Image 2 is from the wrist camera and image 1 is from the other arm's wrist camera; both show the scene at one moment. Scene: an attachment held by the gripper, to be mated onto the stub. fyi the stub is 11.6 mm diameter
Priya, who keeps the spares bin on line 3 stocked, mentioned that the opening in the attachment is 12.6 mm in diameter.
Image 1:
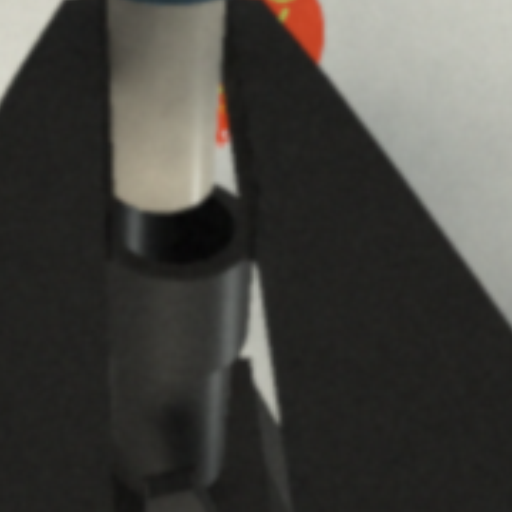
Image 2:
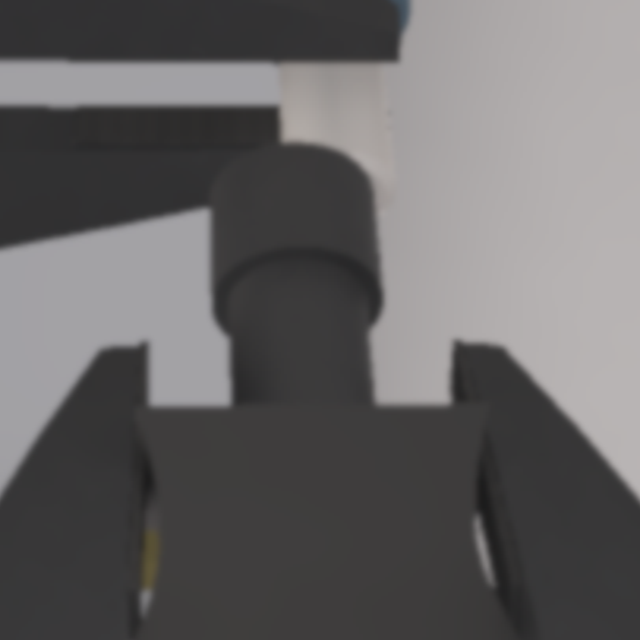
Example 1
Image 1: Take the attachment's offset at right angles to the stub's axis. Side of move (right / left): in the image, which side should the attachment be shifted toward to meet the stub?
Left
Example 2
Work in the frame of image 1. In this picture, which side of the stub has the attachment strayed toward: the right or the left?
It has strayed toward the right.
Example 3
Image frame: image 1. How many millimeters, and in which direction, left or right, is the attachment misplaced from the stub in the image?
2 mm, right
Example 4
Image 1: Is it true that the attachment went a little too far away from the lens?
No
